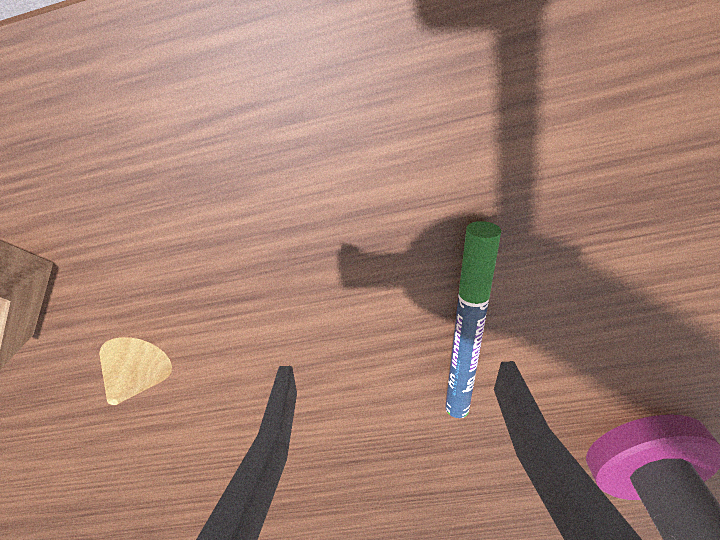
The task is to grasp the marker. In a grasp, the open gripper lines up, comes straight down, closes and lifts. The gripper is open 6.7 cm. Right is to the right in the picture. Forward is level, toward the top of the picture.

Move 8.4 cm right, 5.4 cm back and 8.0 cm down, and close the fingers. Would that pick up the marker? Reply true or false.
false
